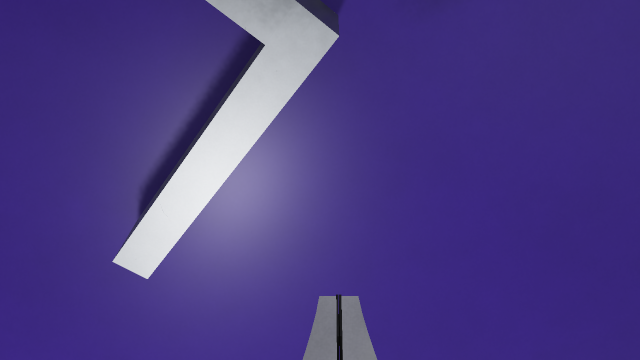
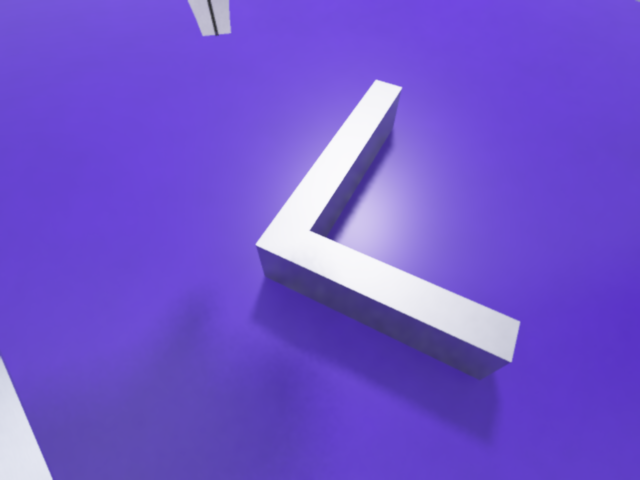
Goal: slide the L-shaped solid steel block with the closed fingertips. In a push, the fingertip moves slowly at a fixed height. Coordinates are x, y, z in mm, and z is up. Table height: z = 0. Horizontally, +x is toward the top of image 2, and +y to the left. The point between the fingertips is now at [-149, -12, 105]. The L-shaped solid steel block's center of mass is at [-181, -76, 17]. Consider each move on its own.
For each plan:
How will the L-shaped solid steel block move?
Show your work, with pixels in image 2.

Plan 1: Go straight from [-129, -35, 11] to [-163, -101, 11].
Center of mass: [357, 218]
Path: [289, 160] to [396, 200]
Looking along the push, its line passes 27 mm left of the center of mass.
Pushing on the left turns it clockwise.
Answer: It slides, and turns clockwise by about 30° (seen from above).

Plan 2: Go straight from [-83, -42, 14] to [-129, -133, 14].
Center of mass: [357, 218]
Path: [302, 112] to [439, 157]
Looking along the push, its line passes 72 mm left of the center of mass.
Pushing on the left turns it clockwise.
Answer: It slides, and turns clockwise by about 35° (seen from above).

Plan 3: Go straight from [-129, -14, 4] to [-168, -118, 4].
Center of mass: [357, 218]
Path: [260, 167] to [421, 213]
Looking along the push, its line passes 27 mm left of the center of mass.
Pushing on the left turns it clockwise.
Answer: It slides, and turns clockwise by about 40° (seen from above).
